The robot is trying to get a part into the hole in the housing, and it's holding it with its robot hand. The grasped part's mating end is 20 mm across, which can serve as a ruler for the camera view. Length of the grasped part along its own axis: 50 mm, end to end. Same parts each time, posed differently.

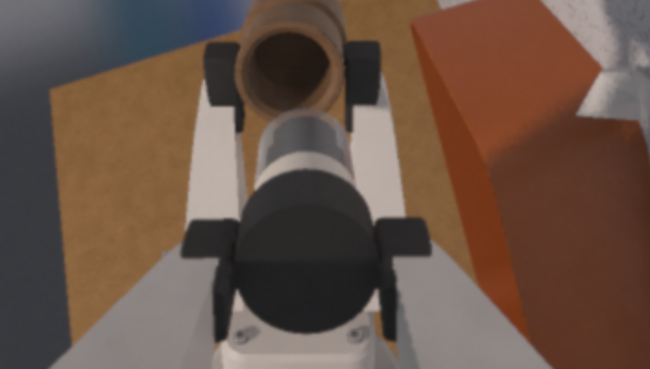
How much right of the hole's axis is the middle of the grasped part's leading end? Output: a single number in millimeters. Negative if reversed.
+5.0
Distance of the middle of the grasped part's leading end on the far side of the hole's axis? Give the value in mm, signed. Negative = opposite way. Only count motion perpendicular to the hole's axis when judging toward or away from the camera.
+9.6
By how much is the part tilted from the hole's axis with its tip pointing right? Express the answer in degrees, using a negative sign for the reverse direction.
-1.6
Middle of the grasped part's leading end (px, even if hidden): (304, 149)
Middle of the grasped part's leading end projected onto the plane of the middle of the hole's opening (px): (306, 113)

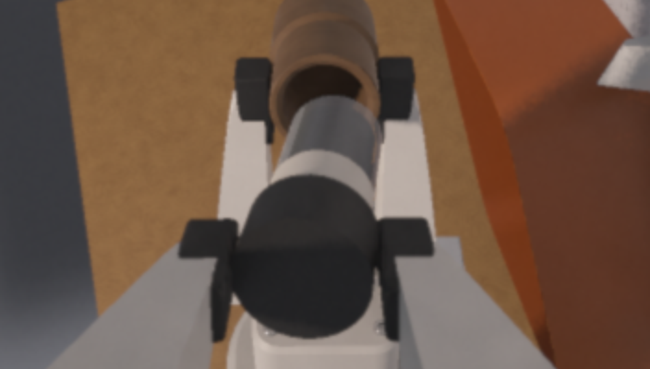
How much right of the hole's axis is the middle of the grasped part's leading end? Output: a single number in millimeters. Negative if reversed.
+2.5
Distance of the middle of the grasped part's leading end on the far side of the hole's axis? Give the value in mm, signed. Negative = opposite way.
-3.2
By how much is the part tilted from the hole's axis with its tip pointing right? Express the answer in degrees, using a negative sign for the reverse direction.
+7.7
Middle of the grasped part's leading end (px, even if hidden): (336, 135)
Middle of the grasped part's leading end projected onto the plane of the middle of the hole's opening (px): (335, 93)

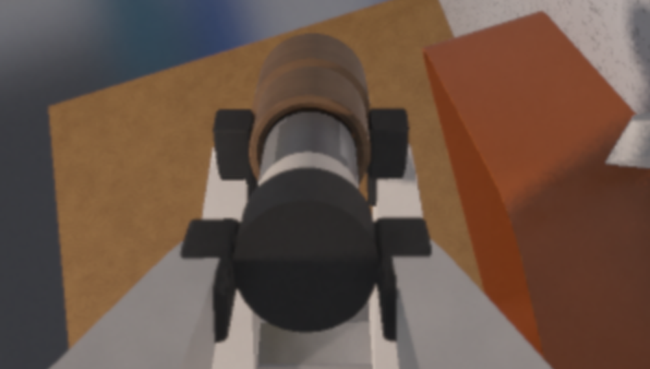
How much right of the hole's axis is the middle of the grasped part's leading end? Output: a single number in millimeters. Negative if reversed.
0.0
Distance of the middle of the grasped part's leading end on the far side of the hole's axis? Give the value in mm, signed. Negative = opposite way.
0.0
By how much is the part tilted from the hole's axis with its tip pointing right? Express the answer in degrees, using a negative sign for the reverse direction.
0.0
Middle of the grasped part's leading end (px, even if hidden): (309, 153)
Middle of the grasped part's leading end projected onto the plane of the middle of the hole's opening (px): (309, 153)

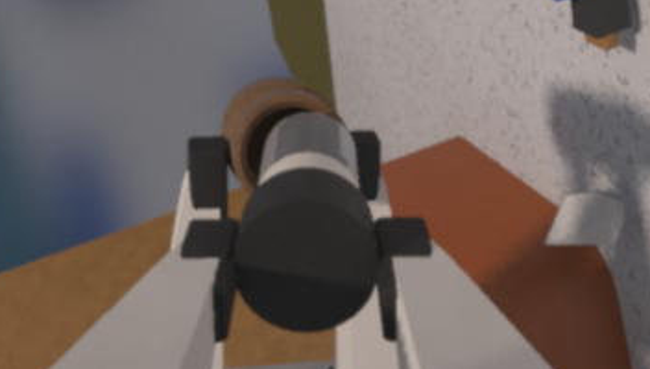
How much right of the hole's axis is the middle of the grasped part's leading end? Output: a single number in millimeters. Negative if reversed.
+3.3
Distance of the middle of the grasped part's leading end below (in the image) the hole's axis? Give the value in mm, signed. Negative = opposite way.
-0.3
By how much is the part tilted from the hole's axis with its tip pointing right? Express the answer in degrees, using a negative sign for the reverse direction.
+7.6
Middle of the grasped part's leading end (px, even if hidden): (309, 153)
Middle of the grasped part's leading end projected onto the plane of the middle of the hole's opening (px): (308, 152)

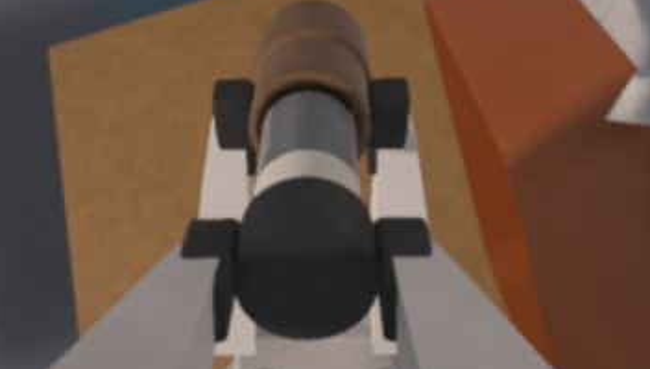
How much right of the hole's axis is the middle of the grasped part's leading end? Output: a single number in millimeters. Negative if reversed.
-0.2
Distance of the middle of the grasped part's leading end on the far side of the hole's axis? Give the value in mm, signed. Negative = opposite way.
-0.1
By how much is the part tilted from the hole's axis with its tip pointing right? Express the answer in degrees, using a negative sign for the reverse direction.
-0.4
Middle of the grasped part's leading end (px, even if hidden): (308, 130)
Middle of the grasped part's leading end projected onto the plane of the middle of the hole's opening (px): (309, 128)

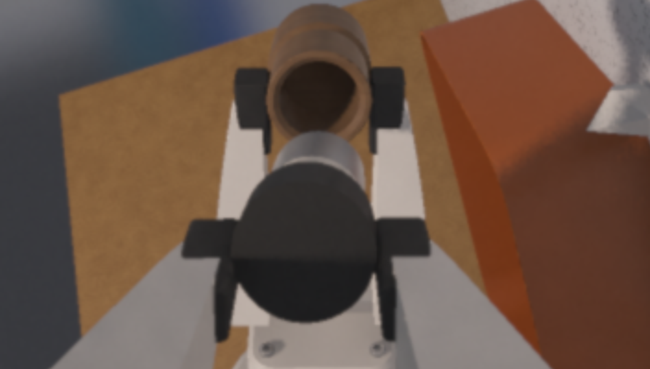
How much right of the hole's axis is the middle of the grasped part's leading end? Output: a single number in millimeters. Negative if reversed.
+0.1
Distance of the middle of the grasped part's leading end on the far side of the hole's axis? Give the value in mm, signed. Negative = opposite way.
+6.8
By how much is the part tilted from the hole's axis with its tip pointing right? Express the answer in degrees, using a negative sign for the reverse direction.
+2.8
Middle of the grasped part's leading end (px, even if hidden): (318, 174)
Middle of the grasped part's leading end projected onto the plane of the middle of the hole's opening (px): (319, 126)

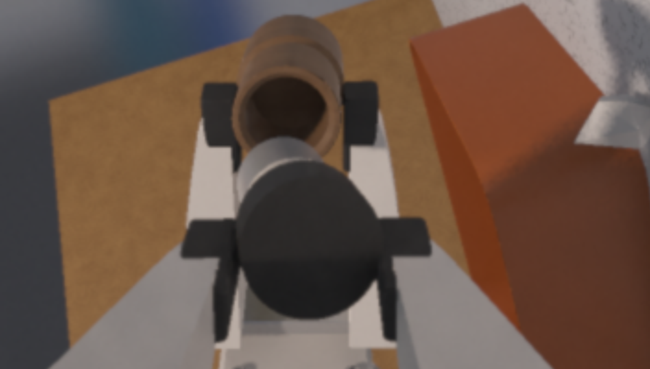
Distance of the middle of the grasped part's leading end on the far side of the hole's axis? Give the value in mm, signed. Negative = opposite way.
+7.0
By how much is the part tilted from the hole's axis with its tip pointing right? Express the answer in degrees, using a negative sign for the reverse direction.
-7.1
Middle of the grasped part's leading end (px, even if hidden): (282, 181)
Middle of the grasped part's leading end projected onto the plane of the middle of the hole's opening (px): (286, 145)

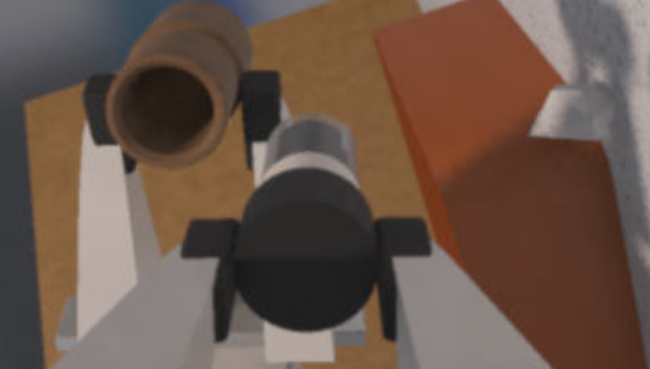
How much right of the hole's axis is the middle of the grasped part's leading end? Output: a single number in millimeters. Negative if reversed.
+33.0
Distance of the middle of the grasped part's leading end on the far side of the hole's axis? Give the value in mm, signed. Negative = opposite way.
+0.2
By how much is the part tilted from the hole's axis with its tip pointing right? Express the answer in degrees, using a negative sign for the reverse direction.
+0.4
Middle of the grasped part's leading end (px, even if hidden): (311, 153)
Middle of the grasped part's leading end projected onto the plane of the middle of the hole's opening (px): (311, 152)
